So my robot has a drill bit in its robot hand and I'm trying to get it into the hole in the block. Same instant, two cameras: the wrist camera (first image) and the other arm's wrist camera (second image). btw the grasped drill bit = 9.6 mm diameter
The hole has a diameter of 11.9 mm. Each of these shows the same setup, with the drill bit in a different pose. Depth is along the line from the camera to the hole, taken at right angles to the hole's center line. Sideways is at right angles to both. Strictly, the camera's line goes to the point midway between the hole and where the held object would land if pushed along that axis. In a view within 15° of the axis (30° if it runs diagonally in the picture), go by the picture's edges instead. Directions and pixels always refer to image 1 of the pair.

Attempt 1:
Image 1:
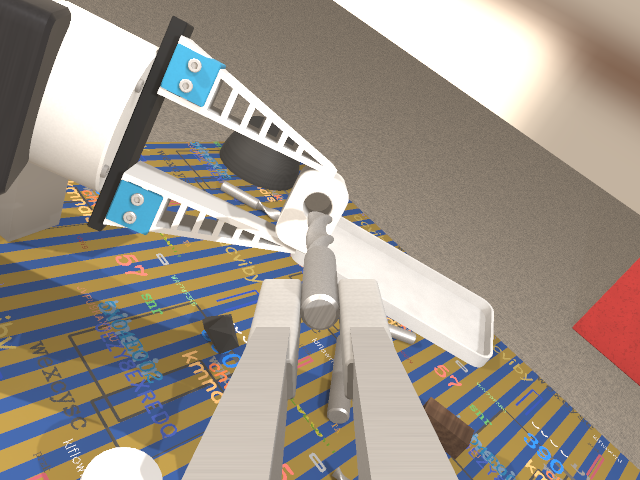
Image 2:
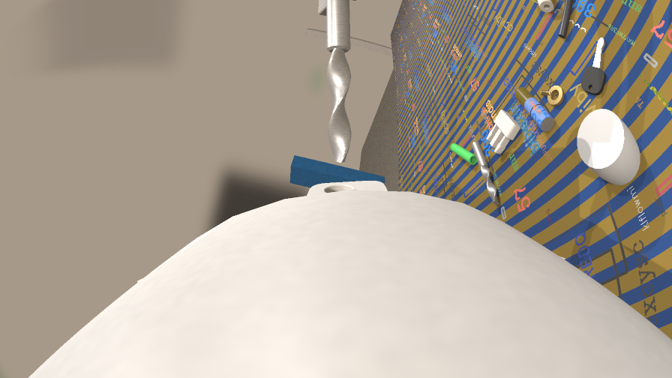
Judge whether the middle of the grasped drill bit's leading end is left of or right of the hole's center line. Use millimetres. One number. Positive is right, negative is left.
1.1

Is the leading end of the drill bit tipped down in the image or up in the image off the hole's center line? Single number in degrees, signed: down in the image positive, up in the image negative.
-4
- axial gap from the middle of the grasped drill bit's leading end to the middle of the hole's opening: 11.8 mm

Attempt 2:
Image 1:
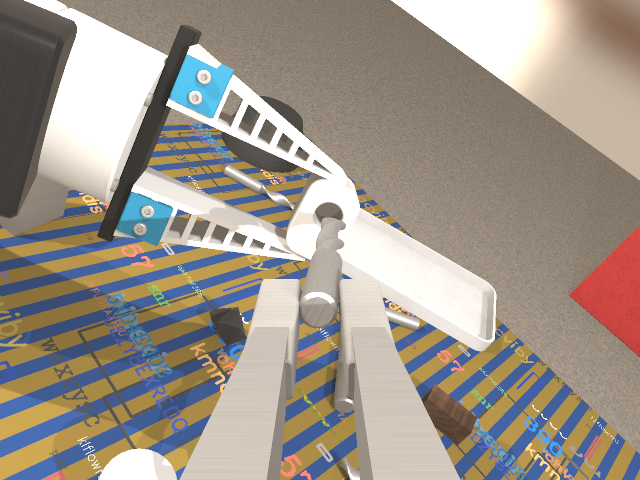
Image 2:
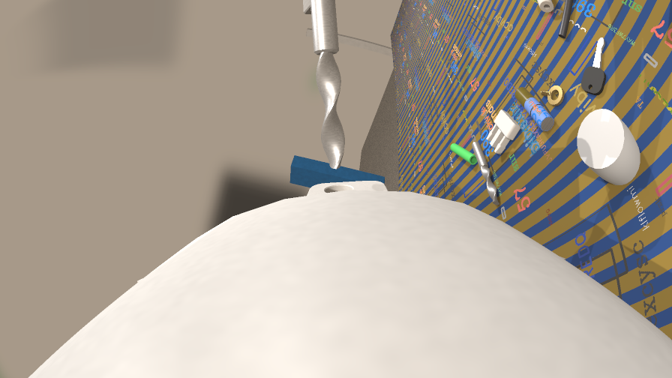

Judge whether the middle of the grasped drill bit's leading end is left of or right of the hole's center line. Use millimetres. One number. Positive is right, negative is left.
2.0

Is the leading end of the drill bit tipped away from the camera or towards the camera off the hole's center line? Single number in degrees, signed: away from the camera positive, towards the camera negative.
2
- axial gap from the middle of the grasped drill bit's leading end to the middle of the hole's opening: 9.8 mm

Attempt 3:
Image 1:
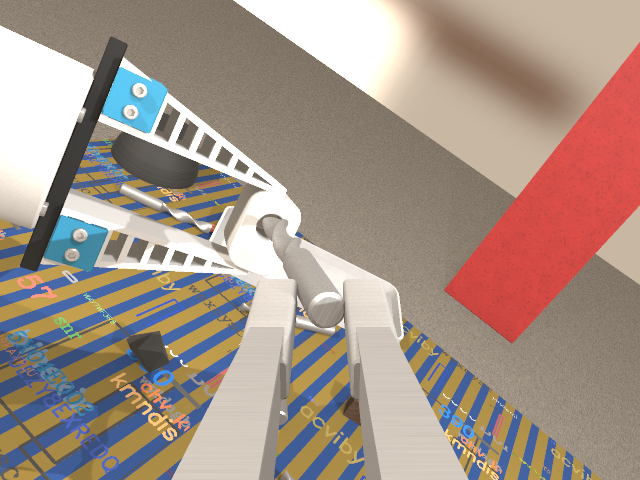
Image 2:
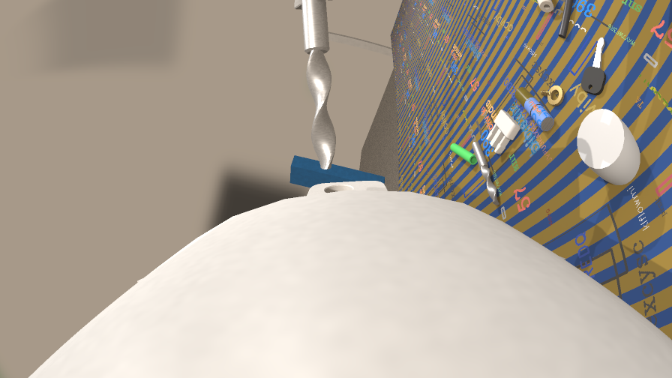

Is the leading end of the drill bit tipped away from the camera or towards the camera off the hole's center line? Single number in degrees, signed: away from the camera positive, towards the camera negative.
0
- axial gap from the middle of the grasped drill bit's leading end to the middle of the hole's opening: 10.4 mm

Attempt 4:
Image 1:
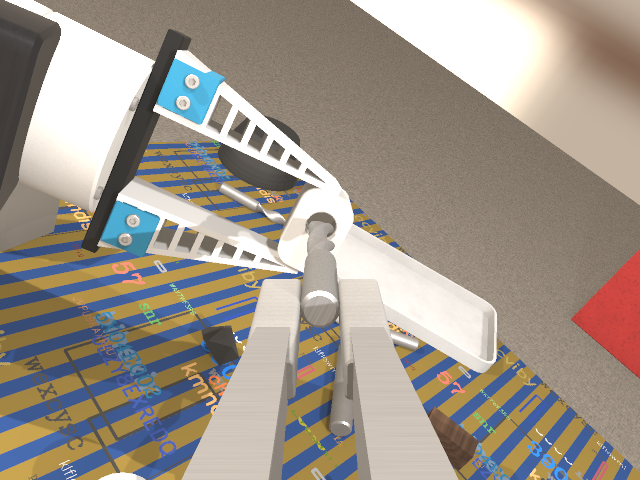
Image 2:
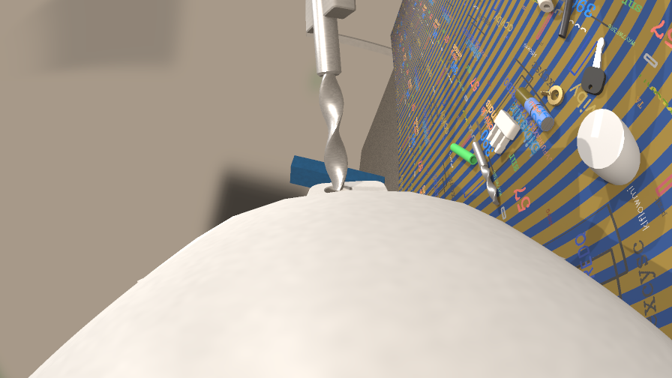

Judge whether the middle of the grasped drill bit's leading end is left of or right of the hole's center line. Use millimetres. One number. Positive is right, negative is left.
0.0

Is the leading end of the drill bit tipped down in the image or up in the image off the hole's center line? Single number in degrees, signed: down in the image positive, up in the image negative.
1
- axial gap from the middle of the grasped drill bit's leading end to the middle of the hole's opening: 0.9 mm
